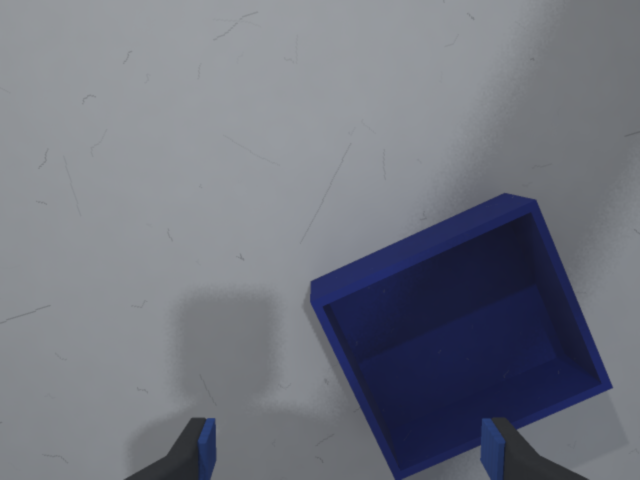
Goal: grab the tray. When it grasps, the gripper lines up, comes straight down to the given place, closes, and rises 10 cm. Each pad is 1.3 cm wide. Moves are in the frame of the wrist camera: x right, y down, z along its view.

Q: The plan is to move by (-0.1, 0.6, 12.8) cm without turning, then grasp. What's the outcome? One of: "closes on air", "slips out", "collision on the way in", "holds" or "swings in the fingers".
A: holds

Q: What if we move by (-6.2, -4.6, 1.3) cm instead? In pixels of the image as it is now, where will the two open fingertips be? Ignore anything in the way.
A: (16, 271) and (262, 272)

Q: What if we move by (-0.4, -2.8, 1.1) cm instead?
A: (210, 333) and (458, 334)

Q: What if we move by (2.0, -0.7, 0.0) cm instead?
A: (287, 412) and (551, 412)
